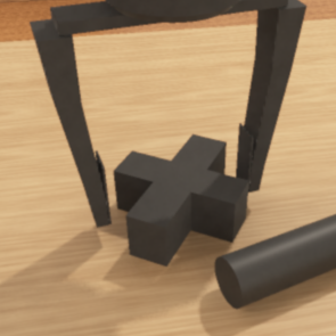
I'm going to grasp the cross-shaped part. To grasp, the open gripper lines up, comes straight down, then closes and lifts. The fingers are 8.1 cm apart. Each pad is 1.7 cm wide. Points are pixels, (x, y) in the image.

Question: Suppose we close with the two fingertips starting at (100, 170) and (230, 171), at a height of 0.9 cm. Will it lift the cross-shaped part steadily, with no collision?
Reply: Yes.
